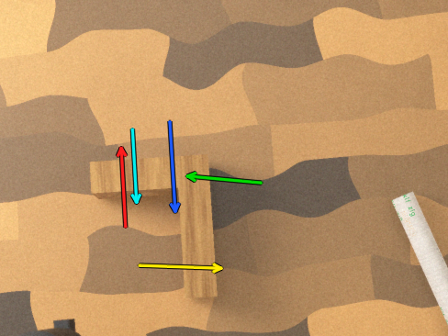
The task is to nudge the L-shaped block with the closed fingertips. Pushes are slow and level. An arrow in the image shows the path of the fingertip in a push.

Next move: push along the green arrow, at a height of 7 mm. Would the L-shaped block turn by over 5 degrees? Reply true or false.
true
